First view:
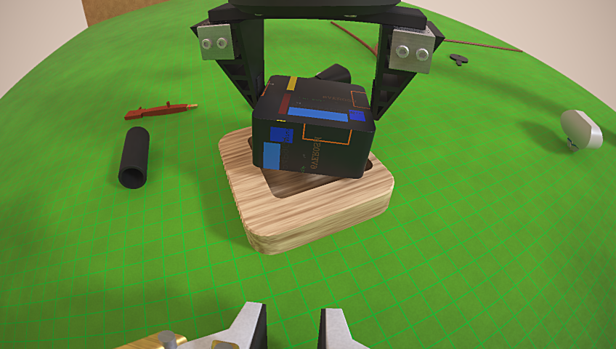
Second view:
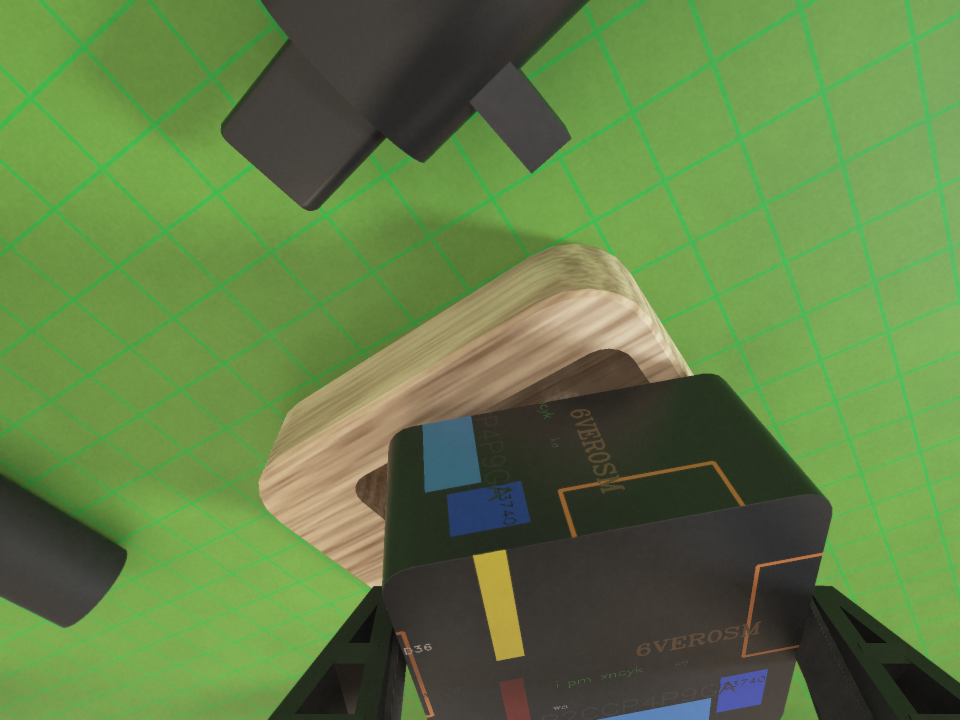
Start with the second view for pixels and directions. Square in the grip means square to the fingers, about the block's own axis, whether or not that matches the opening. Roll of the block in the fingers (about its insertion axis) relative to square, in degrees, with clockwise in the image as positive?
-8°
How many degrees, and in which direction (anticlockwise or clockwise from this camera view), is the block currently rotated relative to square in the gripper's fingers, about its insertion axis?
8°, anticlockwise
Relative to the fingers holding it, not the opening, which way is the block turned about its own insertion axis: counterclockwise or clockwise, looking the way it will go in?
Counterclockwise
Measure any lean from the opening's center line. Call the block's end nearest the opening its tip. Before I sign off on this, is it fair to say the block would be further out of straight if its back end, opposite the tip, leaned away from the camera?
No
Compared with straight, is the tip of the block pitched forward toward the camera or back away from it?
The tip is pitched back away from the camera.
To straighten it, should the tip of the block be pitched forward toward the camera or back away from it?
The tip should be pitched forward toward the camera.
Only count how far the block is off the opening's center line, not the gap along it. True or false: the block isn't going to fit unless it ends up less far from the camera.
False
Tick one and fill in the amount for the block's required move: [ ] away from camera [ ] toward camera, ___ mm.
Away from camera, 2 mm
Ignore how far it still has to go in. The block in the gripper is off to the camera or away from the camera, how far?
To the camera, 2 mm.
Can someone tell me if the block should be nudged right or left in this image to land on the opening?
It should be nudged left.
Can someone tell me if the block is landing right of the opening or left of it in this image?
It's landing right of it.
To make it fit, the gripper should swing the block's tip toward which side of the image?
Right
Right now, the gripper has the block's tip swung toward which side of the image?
Left
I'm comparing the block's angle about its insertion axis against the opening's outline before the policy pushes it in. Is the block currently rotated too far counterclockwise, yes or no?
No.
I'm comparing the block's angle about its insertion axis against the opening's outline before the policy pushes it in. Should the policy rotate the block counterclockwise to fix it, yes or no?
Yes.
